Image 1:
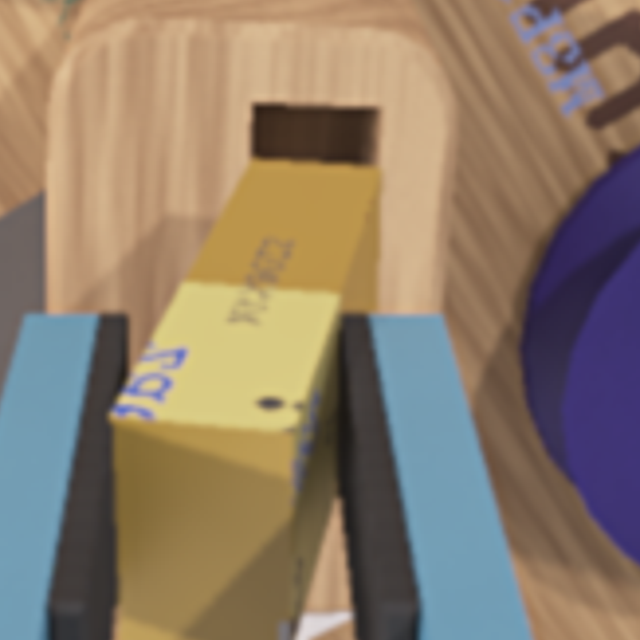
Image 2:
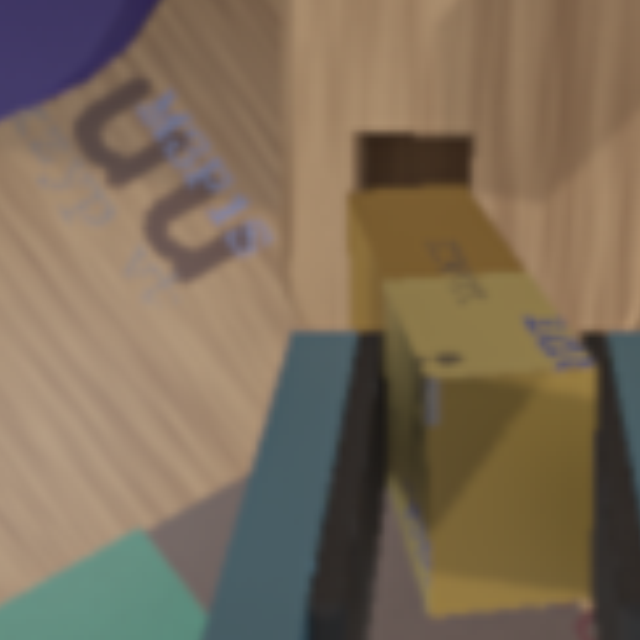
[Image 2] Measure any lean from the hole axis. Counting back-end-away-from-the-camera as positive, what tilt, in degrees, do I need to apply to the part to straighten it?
4 degrees

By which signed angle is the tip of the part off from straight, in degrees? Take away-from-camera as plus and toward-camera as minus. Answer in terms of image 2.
+4°

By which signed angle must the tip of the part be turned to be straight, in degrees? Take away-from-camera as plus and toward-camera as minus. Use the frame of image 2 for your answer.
-4°

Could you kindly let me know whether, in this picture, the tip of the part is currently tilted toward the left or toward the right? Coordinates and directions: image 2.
The tip is tilted toward the left.

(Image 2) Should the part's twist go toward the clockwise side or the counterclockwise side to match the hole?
clockwise

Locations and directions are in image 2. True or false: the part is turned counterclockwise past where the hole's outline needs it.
True
